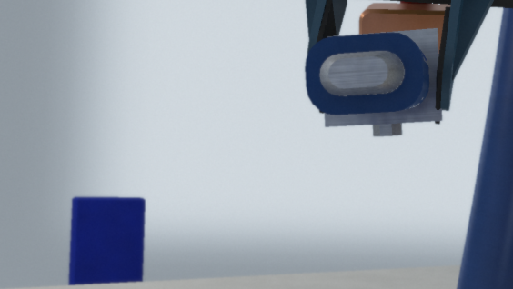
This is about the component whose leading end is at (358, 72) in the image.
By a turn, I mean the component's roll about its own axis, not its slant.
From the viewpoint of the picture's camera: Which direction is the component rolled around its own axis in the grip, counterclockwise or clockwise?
Counterclockwise
